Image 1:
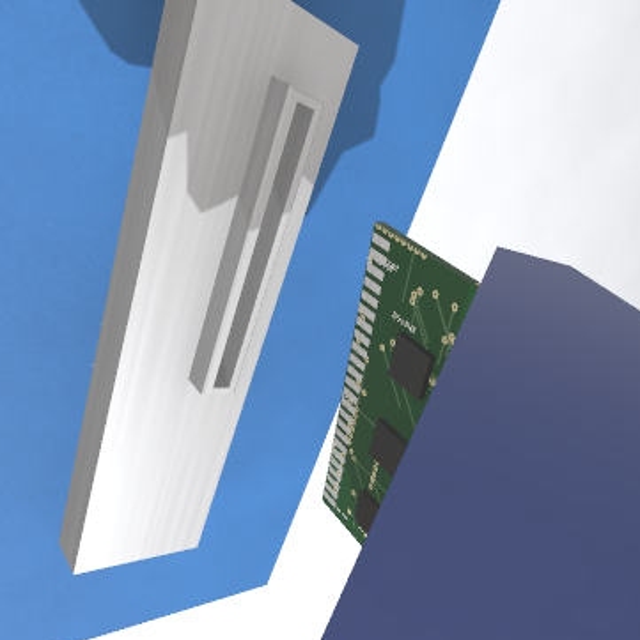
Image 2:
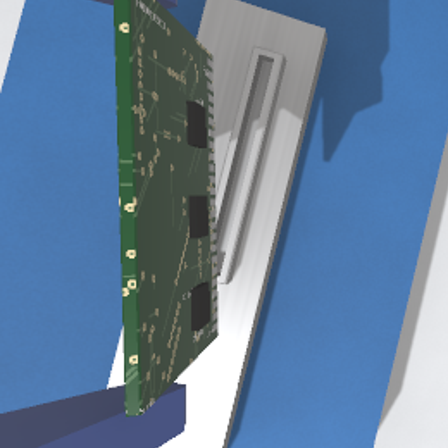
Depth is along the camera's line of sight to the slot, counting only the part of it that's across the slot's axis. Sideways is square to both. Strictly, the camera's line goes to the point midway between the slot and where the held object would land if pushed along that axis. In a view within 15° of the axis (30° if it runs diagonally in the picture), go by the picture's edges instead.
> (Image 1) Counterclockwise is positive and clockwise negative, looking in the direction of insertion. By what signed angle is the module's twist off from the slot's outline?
+13°

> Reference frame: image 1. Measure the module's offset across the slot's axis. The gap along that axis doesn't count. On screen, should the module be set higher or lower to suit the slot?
higher

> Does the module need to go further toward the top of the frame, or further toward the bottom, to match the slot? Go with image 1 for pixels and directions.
Further toward the top

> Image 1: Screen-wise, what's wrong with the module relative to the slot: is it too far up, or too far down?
It's too far down on the screen.

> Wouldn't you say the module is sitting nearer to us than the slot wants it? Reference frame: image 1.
No

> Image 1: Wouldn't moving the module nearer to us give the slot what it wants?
Yes

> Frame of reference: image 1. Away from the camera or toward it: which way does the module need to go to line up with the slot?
toward
